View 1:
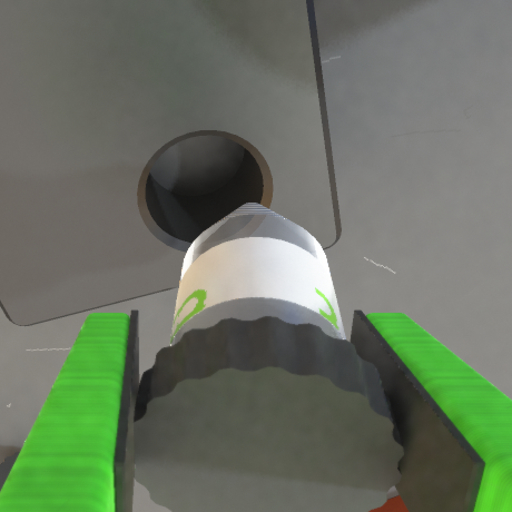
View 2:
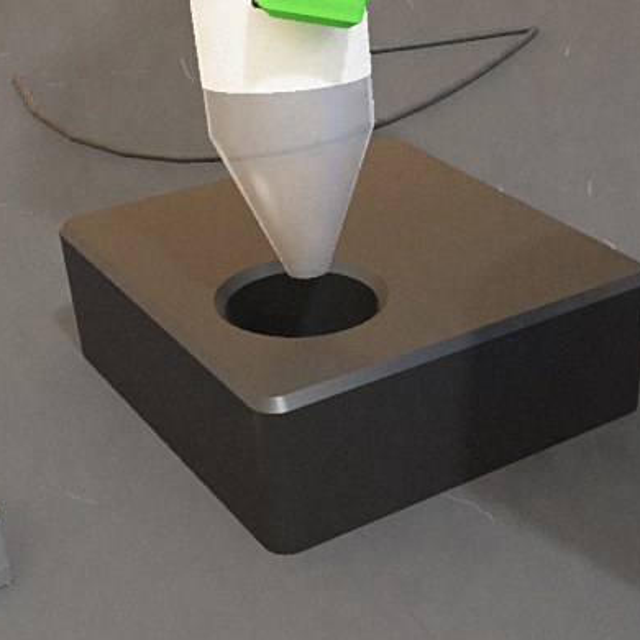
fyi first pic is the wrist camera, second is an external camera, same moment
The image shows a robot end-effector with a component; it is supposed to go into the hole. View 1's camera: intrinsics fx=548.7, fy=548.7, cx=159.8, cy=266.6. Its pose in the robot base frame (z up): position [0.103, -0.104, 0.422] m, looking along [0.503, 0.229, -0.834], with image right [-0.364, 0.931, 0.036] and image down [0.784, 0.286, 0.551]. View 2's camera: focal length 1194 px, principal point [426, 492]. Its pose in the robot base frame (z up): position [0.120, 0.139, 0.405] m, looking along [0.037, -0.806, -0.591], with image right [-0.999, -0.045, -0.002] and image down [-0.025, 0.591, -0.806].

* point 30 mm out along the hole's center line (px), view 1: [220, 262]
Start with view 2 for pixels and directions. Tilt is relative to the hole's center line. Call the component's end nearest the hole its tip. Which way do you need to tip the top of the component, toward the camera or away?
toward
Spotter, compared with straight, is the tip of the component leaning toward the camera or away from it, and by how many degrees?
Toward the camera, 9°
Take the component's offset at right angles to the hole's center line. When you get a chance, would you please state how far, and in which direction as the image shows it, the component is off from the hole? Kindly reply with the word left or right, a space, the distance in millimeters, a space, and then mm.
right 2 mm
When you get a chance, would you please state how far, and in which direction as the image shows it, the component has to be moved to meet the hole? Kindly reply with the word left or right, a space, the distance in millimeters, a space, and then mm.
left 2 mm
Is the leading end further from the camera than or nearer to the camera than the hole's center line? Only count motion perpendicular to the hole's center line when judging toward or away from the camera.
nearer
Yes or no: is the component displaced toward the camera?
Yes
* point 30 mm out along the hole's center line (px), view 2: [290, 142]
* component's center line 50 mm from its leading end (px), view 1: [256, 366]
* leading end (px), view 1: [251, 215]
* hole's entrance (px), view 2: [301, 295]
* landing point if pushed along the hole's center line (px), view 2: [311, 318]
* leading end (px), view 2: [308, 272]
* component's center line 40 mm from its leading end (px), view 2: [282, 37]
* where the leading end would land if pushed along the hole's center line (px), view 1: [244, 197]
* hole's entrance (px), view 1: [205, 196]
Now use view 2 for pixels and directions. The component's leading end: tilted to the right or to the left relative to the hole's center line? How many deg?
right, 2°
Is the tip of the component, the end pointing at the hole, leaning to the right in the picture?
Yes
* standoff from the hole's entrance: 10 mm
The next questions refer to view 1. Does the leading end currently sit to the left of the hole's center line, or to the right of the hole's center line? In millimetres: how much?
right, 9 mm
